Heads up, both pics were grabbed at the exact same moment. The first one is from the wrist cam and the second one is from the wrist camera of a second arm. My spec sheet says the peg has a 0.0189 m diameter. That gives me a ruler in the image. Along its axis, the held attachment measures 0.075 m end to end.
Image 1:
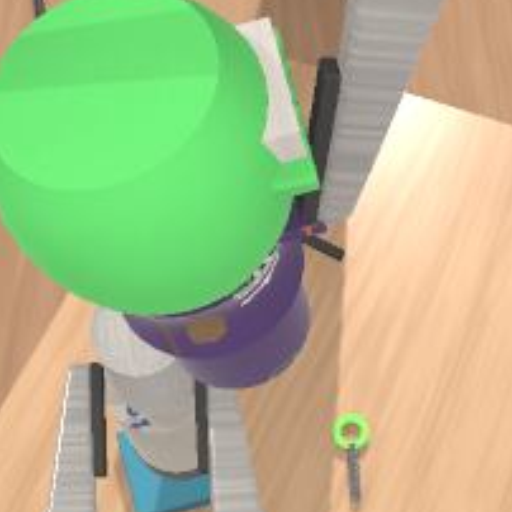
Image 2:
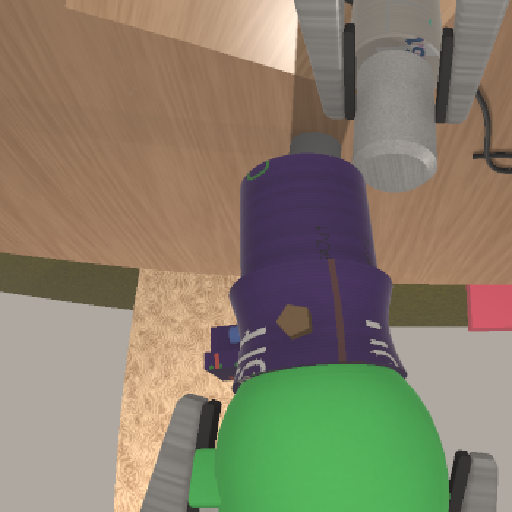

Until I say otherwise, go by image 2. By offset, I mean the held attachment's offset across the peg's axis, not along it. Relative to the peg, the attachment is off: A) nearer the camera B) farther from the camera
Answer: A
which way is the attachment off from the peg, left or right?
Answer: left
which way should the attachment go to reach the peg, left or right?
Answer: right
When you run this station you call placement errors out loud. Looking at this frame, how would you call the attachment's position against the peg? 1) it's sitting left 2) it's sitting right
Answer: 1
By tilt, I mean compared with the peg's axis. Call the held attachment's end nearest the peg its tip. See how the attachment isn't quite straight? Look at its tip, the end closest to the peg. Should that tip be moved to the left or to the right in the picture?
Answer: Right
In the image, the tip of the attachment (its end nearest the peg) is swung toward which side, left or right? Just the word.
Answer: left
